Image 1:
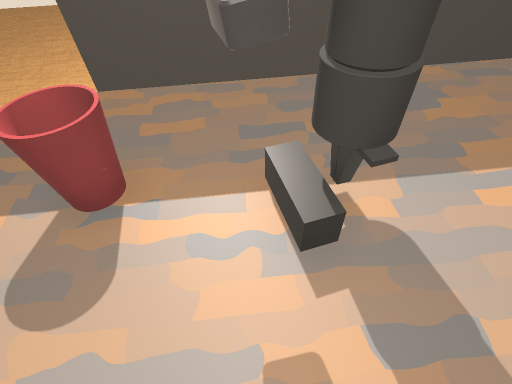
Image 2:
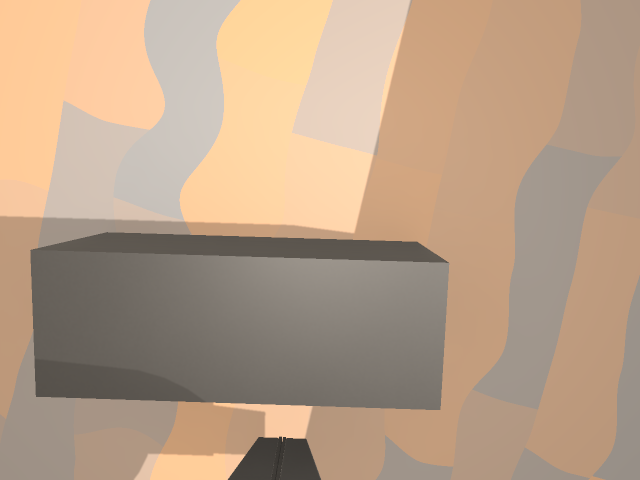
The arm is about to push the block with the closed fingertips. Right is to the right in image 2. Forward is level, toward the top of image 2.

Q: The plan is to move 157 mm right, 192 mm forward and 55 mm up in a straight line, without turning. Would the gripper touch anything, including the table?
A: Yes.
